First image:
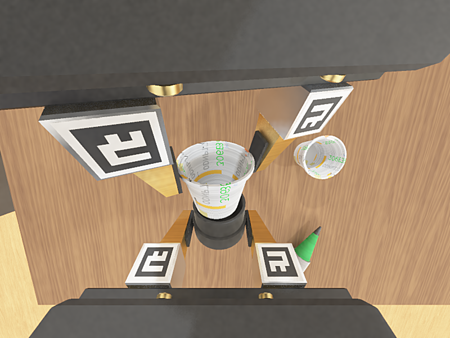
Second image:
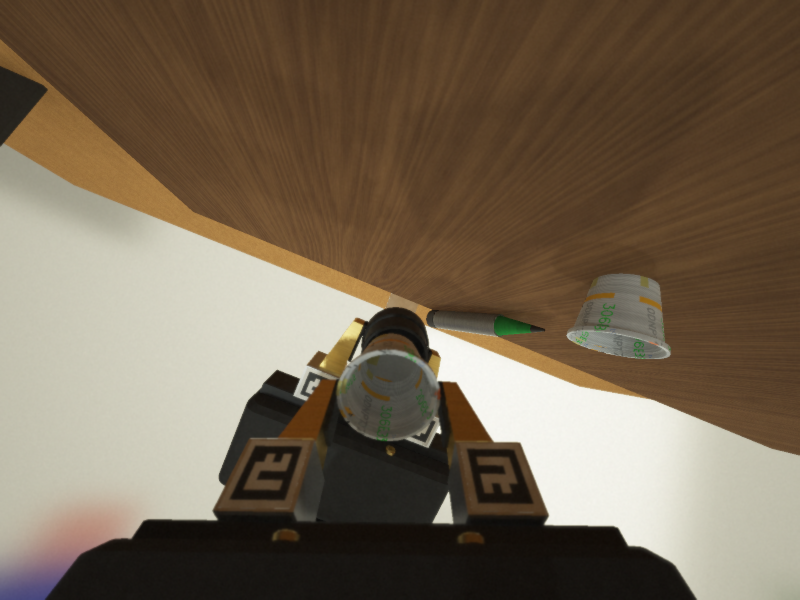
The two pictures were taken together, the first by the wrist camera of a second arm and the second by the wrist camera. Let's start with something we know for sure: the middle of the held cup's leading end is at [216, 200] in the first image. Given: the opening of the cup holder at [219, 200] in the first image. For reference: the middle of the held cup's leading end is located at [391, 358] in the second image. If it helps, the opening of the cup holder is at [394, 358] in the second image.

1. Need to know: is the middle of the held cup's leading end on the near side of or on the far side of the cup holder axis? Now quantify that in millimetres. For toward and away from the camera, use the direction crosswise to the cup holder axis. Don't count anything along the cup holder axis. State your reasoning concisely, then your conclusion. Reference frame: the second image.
The second image: leading end at [391, 358], cup holder at [394, 358]
The first image: leading end at [216, 200], cup holder at [219, 200]
Let g be the gap along the axis, d the offset away from the second image's camera, and s the offset to the right in the second image
s ≈ -1.4 mm
In the second image it looks 0.4 mm out along the axis: 0.44 g + 0.9 d + 0.01 s = 0.4
In the first image it looks 0.0 mm out along the axis: 0.65 g - 0.72 d + 0.23 s = 0.0
Solving: g = 0.7 mm, d = 0.1 mm
So: Far side, 0.1 mm
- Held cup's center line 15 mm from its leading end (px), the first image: [216, 180]
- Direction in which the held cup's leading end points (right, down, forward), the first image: [-0.01, 0.79, 0.62]
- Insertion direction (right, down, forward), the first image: [-0.01, 0.79, 0.61]
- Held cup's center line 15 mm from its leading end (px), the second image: [390, 377]
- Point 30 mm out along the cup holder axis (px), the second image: [392, 399]
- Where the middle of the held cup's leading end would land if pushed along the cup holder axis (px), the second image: [391, 358]
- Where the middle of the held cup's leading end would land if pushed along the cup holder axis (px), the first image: [216, 201]

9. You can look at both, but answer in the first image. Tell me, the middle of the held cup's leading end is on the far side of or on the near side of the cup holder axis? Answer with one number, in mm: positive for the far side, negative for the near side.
-0.5
